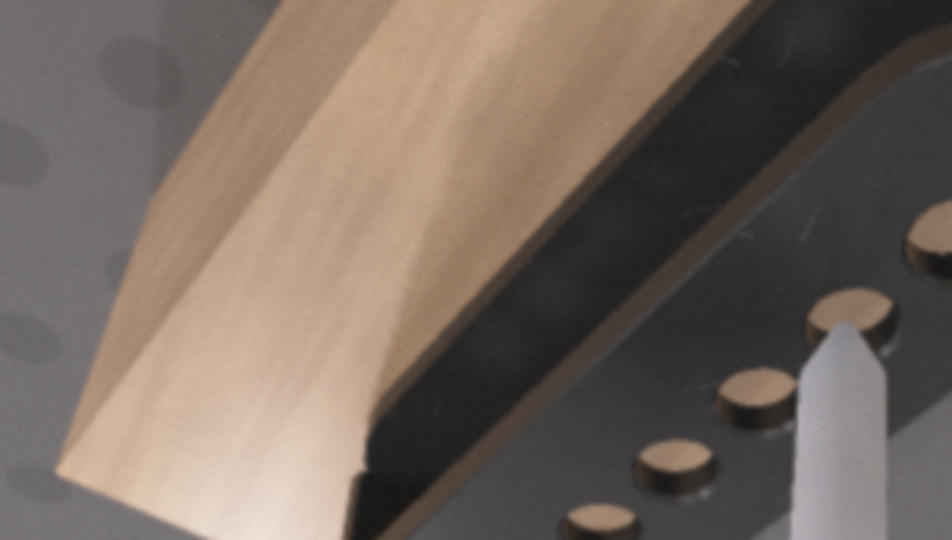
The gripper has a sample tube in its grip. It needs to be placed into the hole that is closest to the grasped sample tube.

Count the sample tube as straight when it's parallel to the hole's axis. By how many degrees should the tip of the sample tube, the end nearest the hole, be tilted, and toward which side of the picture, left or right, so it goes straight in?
6.7° to the left

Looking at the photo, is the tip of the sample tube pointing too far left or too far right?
It's pointing too far right.

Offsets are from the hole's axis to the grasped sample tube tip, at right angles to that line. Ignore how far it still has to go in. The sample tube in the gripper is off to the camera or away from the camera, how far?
To the camera, 3.5 mm.

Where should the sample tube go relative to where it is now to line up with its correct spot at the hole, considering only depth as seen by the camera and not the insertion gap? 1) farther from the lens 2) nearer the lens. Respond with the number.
1
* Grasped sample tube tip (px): (844, 329)
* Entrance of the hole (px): (852, 330)
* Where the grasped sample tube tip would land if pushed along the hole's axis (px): (841, 306)
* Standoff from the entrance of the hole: 3.5 mm
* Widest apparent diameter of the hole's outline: 94 px
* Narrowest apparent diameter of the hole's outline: 68 px
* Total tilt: 6.8 degrees
